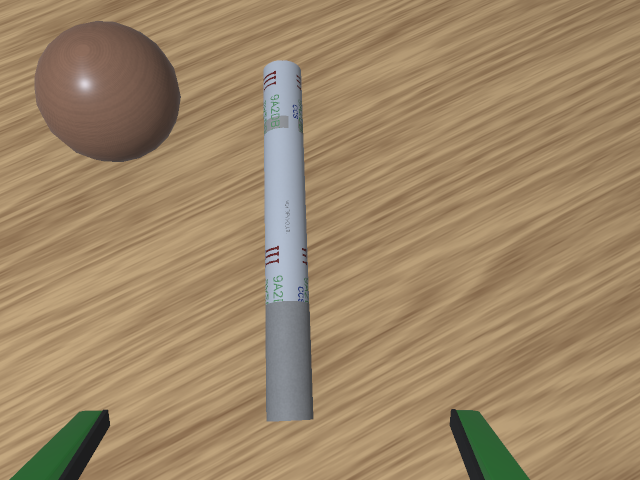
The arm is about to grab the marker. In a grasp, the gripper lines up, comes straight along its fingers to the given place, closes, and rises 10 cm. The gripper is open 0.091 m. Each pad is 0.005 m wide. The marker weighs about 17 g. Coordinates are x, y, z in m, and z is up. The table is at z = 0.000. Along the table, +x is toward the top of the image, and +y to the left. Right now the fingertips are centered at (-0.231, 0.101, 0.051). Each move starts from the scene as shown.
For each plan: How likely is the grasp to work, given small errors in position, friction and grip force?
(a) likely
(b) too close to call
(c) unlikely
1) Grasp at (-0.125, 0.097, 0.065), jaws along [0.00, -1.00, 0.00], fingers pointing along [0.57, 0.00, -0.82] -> c
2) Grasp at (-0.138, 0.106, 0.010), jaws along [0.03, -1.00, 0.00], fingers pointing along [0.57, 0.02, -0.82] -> b
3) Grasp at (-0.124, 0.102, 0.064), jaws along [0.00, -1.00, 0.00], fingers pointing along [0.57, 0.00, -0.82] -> c
